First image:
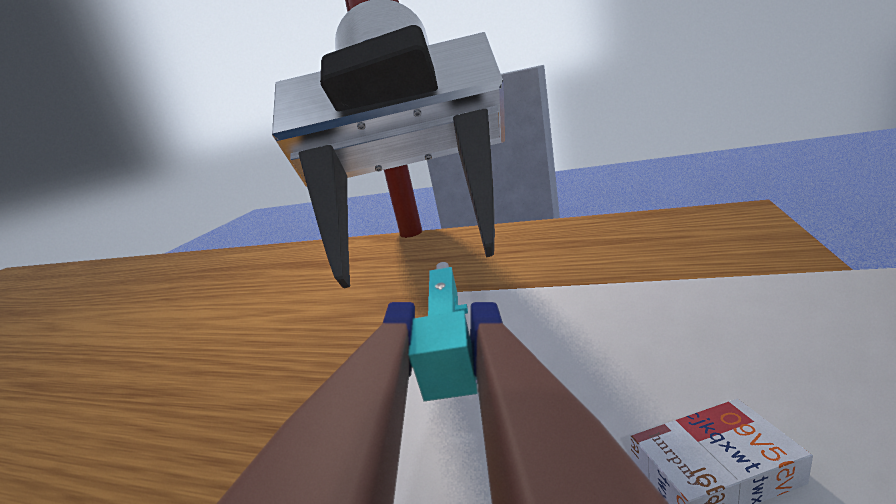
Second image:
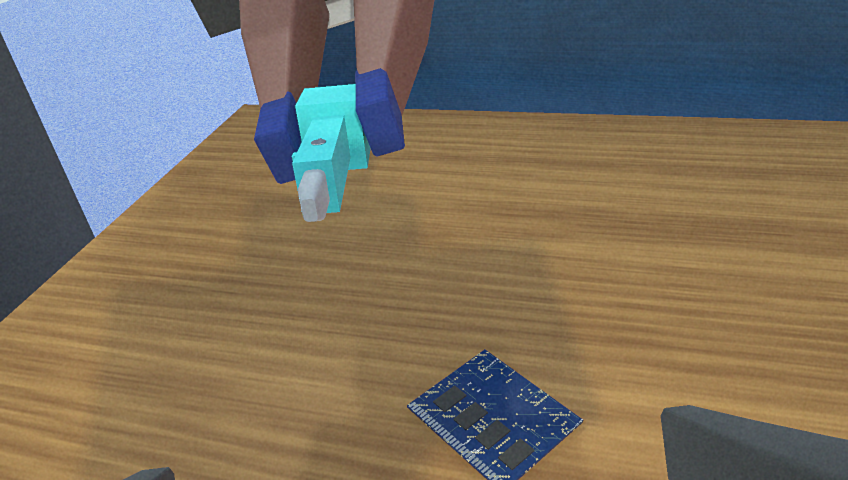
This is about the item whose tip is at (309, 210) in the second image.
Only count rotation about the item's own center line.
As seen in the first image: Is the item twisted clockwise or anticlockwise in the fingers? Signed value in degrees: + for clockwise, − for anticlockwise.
-12
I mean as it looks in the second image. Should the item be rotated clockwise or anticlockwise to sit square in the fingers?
anticlockwise
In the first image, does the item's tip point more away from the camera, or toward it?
away
